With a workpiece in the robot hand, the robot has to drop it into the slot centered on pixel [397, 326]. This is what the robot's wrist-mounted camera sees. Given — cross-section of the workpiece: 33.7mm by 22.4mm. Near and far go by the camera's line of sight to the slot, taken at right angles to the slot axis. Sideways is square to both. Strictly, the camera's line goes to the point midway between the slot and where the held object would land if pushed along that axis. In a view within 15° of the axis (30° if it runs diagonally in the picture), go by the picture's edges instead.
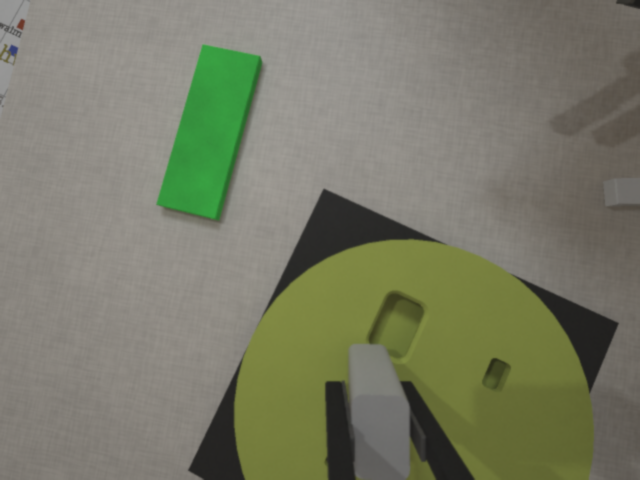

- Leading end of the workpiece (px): (367, 373)
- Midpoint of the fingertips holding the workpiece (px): (368, 389)
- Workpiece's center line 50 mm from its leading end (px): (380, 437)
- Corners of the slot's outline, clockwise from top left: (391, 290), (428, 308), (403, 363), (366, 345)
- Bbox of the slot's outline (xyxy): [366, 290, 428, 363]
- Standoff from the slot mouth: 1.8 mm
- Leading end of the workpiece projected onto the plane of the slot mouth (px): (367, 371)
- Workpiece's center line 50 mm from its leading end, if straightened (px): (384, 426)
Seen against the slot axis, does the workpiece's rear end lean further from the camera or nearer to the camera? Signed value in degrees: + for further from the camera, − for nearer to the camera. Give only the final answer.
3
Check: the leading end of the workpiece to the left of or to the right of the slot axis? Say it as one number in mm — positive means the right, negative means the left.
-28.3
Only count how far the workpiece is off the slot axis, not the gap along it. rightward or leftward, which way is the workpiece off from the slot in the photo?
leftward
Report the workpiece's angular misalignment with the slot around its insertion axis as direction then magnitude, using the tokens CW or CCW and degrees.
CCW 26
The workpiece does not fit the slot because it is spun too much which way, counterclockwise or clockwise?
counterclockwise
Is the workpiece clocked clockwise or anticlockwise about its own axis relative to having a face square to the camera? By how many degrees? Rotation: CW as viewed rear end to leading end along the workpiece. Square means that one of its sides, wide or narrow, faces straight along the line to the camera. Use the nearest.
Clockwise, 11 degrees
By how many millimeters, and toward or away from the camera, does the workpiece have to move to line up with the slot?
14.2 mm toward the camera.
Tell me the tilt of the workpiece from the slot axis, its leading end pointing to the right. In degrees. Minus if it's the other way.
4
